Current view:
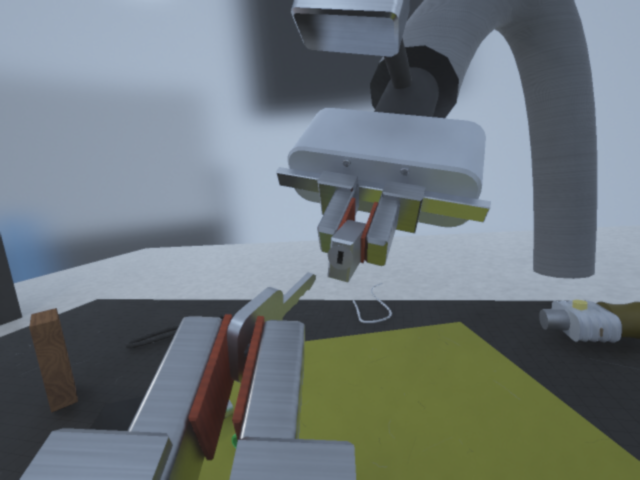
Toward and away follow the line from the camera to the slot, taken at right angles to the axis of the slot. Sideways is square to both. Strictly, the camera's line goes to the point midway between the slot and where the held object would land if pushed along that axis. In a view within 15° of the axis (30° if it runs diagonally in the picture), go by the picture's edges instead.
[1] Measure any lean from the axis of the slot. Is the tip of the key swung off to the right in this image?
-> Yes.

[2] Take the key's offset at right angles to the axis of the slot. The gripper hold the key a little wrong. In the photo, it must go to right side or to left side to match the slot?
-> Right side

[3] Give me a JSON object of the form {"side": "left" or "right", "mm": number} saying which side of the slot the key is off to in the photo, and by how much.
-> {"side": "left", "mm": 4.1}
